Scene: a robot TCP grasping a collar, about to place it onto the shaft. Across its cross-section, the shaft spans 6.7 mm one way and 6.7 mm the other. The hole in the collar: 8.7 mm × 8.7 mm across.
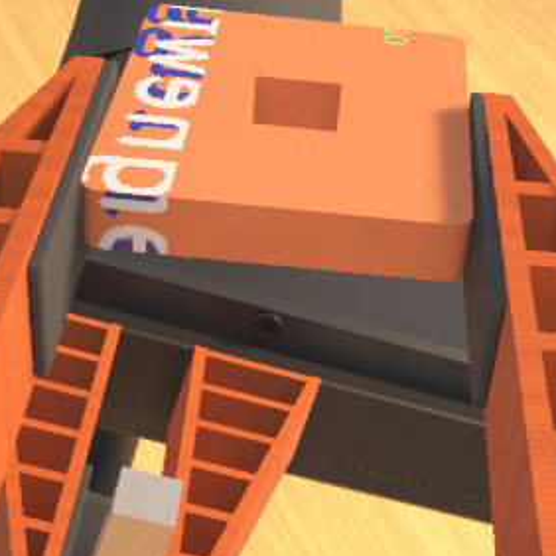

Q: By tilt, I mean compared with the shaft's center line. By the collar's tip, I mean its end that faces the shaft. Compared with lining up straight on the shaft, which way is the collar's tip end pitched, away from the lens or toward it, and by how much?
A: Away from the lens, 7°
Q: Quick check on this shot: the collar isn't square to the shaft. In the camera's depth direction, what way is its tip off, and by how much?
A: Away from the camera, 7°
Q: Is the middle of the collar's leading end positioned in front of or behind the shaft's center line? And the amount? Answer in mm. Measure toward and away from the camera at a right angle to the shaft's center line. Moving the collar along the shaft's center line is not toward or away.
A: behind, 10.7 mm
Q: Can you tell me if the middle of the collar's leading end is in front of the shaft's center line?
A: no
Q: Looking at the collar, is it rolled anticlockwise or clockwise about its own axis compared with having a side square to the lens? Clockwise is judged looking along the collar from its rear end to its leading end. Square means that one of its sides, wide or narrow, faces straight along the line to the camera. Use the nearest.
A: clockwise
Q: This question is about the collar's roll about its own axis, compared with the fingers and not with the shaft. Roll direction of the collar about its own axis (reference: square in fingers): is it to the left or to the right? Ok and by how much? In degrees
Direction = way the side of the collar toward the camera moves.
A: left, 1°
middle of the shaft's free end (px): (148, 496)
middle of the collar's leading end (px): (290, 158)
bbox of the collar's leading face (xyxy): [79, 56, 463, 285]
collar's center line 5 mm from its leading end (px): (293, 116)
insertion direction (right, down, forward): [-0.34, 0.84, 0.42]
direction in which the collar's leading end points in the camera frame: [-0.11, 0.84, 0.53]
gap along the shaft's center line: 37.8 mm
